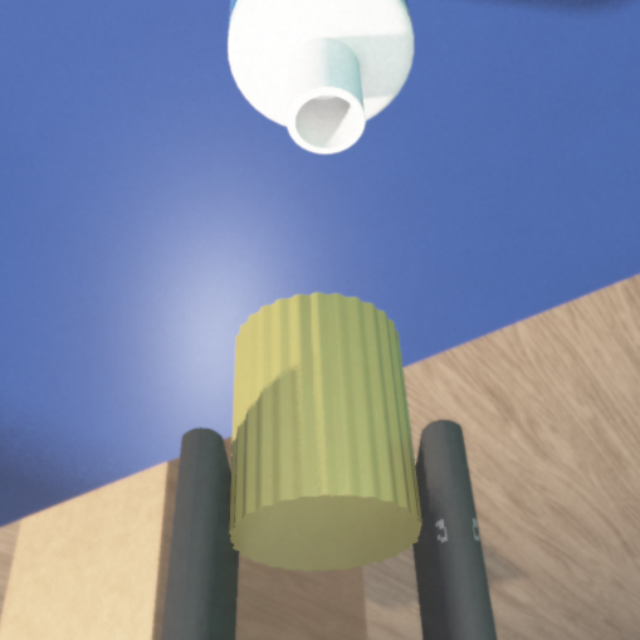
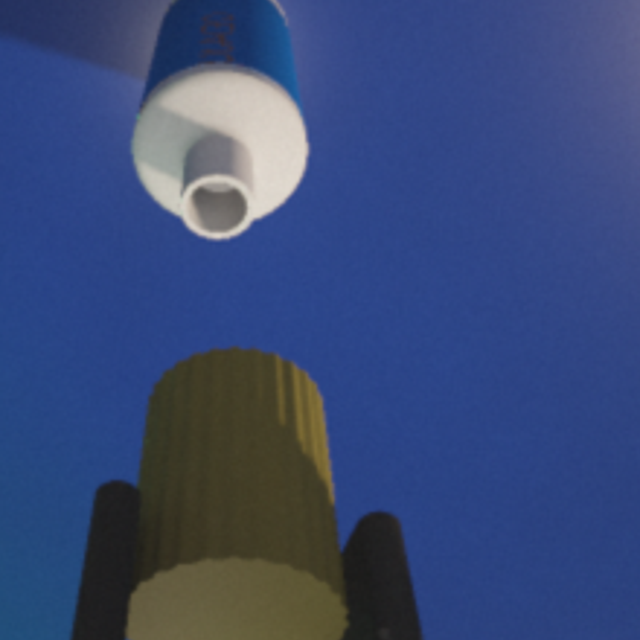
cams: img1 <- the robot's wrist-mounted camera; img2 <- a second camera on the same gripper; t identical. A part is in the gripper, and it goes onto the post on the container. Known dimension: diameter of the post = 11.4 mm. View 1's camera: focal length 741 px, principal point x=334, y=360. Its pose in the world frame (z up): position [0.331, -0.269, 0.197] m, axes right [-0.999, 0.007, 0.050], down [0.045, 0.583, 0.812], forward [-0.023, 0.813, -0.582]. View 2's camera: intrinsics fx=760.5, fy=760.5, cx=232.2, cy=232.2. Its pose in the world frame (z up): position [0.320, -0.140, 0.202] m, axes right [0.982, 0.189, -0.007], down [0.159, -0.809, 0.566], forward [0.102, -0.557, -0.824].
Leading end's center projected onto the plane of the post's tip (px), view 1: x=307, y=126
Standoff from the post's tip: 40 mm
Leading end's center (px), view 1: x=317, y=346
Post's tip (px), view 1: x=326, y=122
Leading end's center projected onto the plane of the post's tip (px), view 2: x=236, y=208

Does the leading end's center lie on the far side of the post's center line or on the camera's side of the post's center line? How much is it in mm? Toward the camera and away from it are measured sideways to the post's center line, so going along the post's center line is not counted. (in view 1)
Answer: 0 mm

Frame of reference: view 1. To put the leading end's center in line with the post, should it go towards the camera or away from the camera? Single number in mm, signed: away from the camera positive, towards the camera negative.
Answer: 0
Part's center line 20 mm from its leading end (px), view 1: x=325, y=508
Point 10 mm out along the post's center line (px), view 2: x=215, y=246

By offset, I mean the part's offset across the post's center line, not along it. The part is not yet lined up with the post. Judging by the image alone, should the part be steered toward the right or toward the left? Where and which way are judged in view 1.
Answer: Toward the right

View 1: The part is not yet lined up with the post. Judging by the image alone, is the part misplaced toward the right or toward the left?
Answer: Toward the left
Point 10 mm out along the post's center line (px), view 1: x=329, y=167
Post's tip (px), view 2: x=217, y=207
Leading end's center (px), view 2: x=235, y=411
